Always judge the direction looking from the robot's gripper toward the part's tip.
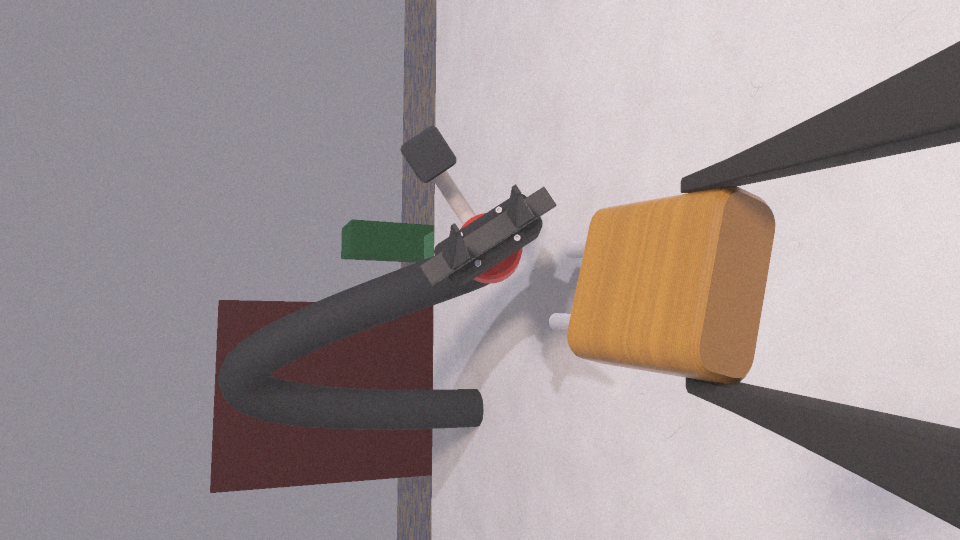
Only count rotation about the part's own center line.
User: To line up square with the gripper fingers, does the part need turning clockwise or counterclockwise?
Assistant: Counterclockwise
